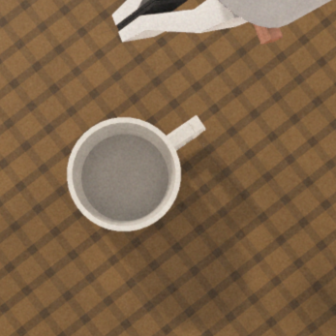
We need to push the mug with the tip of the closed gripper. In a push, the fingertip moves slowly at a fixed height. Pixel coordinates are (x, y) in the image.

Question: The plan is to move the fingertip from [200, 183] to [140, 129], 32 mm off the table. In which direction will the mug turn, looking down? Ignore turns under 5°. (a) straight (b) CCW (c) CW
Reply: b
